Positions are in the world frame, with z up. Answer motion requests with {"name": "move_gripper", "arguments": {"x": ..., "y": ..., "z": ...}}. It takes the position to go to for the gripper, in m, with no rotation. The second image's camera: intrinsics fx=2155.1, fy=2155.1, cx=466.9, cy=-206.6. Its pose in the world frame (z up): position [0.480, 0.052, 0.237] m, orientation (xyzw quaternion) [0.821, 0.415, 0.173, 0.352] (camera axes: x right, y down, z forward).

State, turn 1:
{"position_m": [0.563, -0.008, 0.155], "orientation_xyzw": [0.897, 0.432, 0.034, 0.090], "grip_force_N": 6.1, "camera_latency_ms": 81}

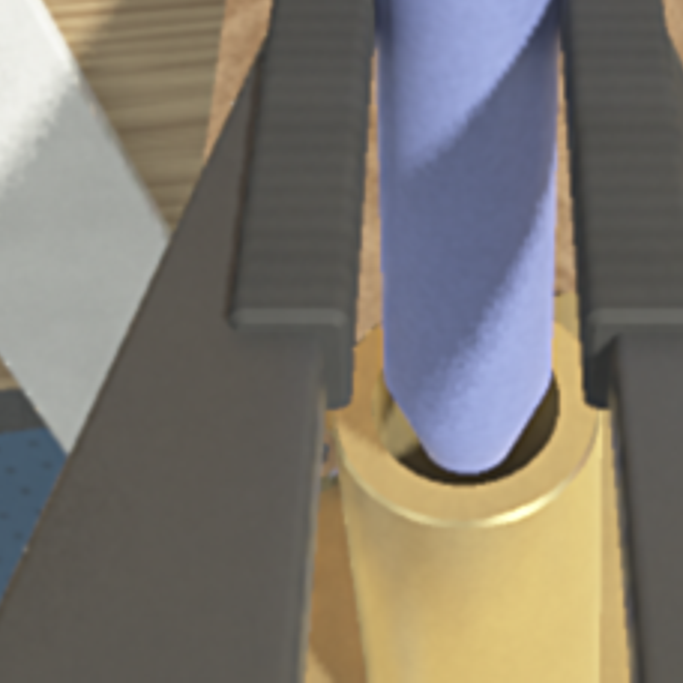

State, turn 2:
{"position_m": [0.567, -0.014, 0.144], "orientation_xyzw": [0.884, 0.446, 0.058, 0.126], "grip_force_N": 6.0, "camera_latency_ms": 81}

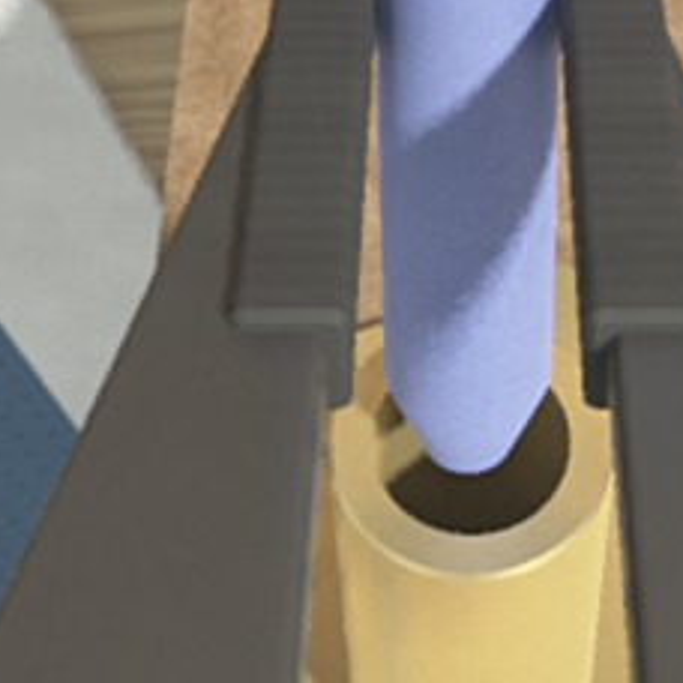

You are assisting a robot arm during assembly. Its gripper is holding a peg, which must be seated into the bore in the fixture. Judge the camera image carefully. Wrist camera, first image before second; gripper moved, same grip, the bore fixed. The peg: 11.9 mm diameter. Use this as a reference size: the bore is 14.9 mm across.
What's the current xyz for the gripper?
[0.567, -0.014, 0.144]
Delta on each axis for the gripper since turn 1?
[0.004, -0.006, -0.011]
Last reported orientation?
[0.884, 0.446, 0.058, 0.126]
